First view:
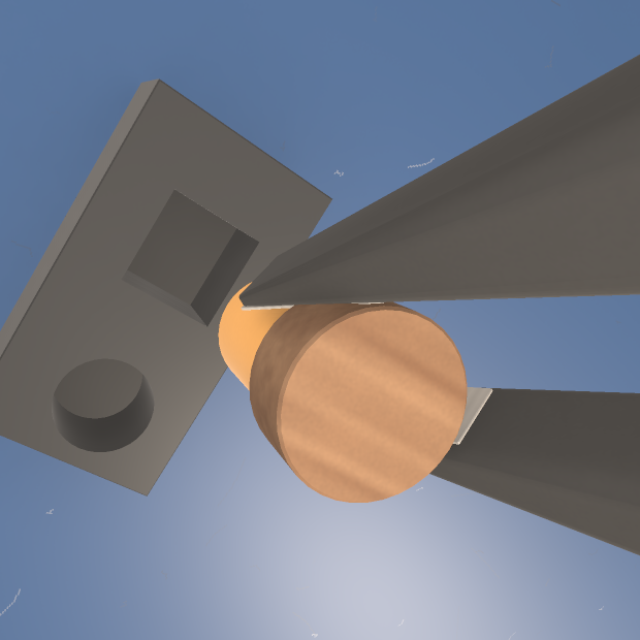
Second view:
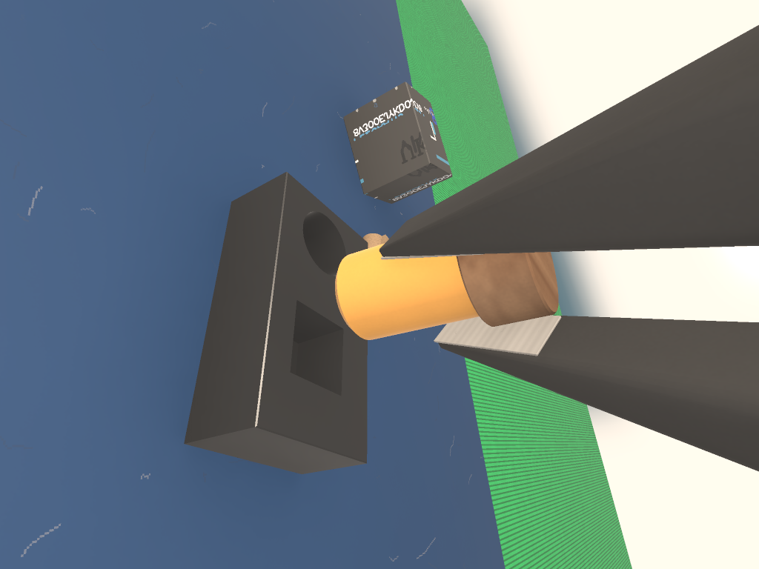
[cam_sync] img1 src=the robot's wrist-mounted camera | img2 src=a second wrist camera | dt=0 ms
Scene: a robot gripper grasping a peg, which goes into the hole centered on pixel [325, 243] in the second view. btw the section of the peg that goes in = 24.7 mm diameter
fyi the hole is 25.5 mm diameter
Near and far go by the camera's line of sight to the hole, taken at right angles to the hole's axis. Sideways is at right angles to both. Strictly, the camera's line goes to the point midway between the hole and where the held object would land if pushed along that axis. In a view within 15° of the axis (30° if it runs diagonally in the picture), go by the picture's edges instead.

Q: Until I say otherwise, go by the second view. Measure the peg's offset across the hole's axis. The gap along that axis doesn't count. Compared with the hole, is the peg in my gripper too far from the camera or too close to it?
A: It's too close to the camera.

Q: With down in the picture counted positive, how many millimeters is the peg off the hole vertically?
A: 20.0 mm

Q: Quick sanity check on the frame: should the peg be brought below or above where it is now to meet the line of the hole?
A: Above

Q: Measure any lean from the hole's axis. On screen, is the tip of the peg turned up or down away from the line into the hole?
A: up

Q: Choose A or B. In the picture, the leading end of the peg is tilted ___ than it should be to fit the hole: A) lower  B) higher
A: B
